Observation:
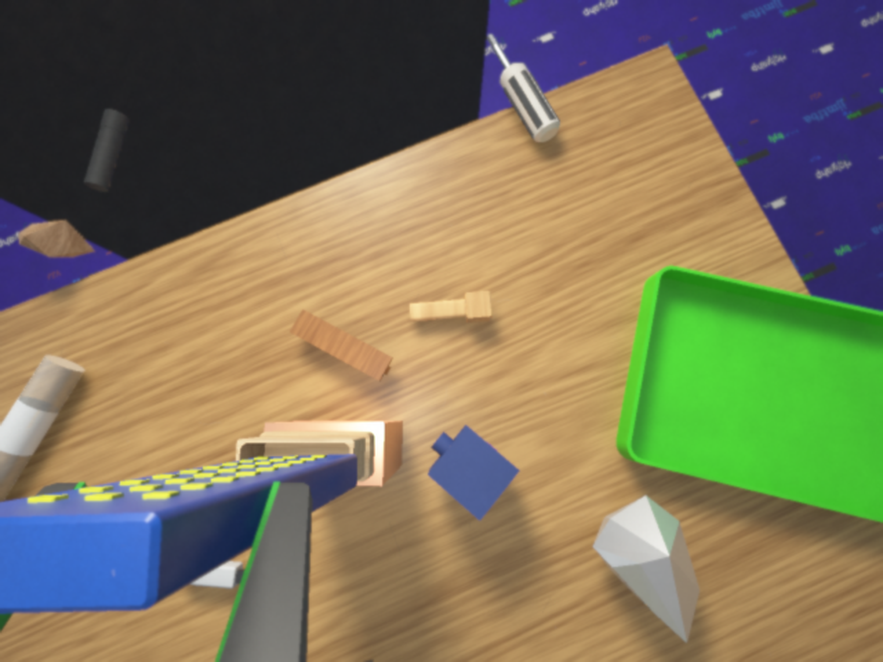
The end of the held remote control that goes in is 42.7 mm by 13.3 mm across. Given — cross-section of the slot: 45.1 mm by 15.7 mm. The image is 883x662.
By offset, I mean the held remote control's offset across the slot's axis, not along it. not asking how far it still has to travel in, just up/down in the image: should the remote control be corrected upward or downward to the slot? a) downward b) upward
b

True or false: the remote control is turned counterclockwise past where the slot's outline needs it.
True

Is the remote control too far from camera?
No

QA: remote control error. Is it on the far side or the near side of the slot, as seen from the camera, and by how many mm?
Near side, 3.5 mm

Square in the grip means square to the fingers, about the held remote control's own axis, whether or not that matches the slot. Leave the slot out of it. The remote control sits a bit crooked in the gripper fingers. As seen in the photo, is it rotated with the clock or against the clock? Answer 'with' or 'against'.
against

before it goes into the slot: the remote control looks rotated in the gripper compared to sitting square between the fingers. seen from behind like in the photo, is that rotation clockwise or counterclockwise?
counterclockwise

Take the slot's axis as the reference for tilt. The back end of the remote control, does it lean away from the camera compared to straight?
Yes
